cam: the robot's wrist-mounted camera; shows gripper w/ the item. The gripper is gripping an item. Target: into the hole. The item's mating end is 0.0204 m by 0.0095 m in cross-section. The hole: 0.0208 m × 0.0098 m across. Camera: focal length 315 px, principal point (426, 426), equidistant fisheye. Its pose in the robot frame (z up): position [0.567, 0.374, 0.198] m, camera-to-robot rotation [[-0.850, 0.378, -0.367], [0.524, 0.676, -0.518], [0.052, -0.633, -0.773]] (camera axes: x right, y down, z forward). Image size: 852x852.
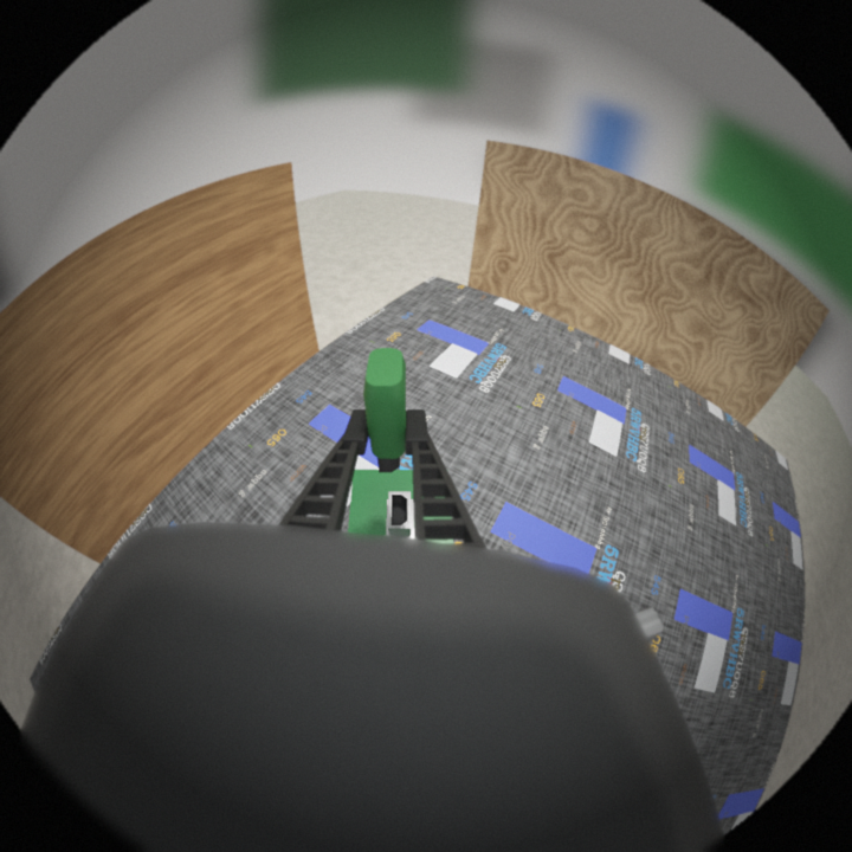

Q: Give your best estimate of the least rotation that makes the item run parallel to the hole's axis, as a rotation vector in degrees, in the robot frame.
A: [0, 0, 0]
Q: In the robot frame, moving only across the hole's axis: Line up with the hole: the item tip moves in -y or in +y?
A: +y
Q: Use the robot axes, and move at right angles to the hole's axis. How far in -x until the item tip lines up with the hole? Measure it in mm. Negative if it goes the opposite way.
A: 1.0
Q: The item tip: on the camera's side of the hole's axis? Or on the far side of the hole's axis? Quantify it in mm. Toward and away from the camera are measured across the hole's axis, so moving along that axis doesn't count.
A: 4.4 mm to the far side
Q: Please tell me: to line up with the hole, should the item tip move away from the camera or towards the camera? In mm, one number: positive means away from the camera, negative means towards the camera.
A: -4.4
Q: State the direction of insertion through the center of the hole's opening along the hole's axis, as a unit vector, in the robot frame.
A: [0.00, 0.00, -1.00]
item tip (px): (390, 454)
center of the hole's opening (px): (399, 509)
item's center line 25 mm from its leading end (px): (387, 419)
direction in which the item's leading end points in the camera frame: [-0.05, 0.63, 0.77]
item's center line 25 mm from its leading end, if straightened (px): (387, 419)
